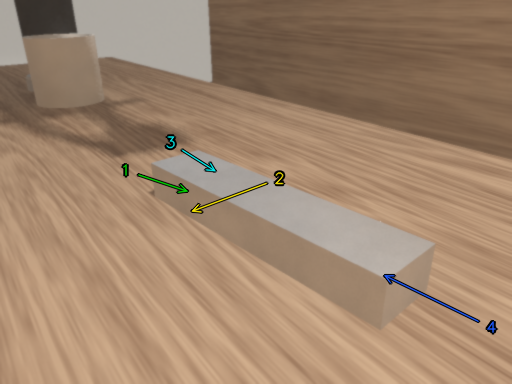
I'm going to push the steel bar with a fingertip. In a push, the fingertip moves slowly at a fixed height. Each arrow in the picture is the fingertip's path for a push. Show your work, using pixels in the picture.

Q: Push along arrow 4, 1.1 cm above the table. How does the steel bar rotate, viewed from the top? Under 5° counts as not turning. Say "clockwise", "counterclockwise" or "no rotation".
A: Center of mass: (263, 214)
Path: (478, 321) to (385, 275)
The line of the push goes through the center of mass.
That leaves almost no lever to turn it.
Answer: no rotation
